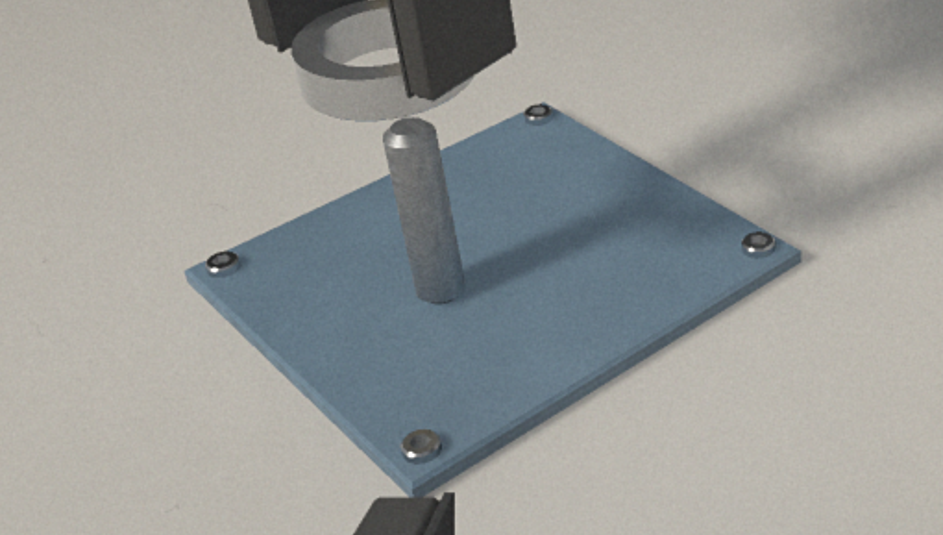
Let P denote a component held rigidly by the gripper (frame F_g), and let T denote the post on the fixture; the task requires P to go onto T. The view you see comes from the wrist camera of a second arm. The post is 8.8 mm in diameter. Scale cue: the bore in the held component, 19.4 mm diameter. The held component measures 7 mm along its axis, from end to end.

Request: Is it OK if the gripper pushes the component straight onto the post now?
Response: Yes. It's lined up and straight, so guide it straight on.
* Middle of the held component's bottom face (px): [390, 76]
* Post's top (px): [407, 126]
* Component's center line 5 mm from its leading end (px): [384, 48]
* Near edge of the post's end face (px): [409, 134]
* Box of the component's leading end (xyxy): [301, 35, 477, 121]
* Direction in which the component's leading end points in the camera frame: [0.05, 0.83, 0.56]
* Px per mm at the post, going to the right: 6.2
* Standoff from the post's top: 11 mm
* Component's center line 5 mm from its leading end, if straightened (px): [384, 48]
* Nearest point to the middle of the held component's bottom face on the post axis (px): [395, 65]
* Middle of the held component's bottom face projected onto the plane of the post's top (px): [402, 137]
